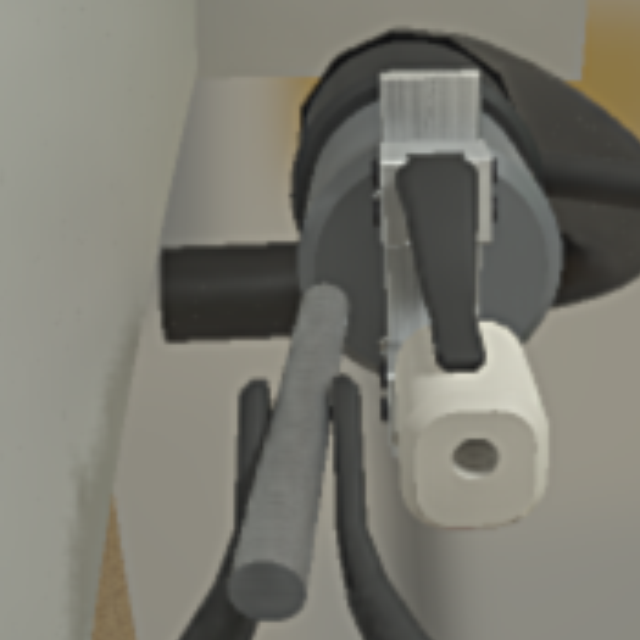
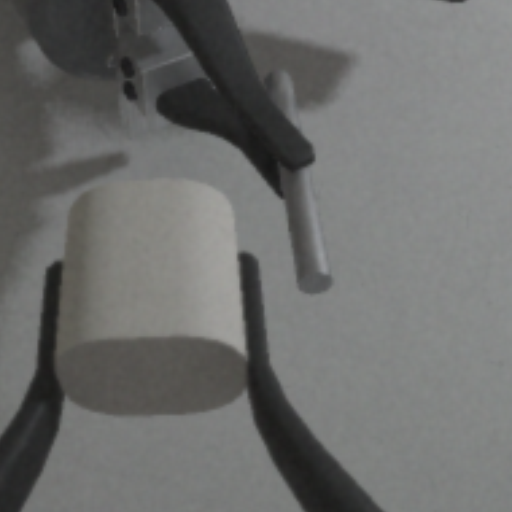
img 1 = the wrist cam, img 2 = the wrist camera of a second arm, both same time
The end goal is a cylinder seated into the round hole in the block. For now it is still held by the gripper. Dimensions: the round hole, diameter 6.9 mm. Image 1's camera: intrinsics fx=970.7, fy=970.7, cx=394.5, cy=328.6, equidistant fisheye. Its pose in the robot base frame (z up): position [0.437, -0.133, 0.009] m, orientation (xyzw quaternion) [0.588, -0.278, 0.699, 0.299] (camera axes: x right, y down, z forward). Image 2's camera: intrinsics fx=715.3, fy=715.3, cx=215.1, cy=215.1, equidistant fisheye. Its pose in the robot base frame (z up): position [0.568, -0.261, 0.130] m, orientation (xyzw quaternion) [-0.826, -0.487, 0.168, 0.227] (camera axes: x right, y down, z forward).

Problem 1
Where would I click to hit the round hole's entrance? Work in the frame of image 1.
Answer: (475, 458)
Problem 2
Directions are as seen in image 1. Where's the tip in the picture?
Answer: (325, 306)
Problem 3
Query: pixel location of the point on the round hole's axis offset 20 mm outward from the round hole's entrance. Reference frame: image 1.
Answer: (490, 541)
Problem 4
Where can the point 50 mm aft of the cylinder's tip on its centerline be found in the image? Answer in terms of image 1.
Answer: (278, 531)
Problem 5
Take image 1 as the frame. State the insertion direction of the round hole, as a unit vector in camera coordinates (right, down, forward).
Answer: [-0.03, -0.40, 0.91]
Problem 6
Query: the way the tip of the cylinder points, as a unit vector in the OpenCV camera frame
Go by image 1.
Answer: [0.01, -0.40, 0.91]
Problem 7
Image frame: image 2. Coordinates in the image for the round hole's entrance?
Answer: (165, 220)
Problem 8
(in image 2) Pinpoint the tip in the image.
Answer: (315, 283)
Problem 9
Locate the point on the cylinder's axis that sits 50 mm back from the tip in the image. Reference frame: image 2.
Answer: (281, 103)
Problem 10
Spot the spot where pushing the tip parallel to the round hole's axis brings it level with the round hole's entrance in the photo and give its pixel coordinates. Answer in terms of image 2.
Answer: (316, 287)
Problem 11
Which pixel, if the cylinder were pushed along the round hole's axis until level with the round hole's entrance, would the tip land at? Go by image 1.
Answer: (325, 303)
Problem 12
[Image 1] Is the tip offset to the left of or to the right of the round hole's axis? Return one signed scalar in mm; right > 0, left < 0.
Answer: -18.9
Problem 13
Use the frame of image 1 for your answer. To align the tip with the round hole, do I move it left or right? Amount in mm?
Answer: Right, 18.9 mm
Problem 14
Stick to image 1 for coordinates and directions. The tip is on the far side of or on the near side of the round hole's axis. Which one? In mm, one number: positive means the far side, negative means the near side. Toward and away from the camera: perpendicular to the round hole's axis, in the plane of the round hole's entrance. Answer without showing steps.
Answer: -25.6
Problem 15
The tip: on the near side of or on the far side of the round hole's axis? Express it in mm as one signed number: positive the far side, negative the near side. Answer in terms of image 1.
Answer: -25.6
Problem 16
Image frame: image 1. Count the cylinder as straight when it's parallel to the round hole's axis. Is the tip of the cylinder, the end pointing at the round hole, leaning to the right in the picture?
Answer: Yes
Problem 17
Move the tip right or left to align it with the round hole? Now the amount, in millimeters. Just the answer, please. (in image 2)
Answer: Left, 22.9 mm
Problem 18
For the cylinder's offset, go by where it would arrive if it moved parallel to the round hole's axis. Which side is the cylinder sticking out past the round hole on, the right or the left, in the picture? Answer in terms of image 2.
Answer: right
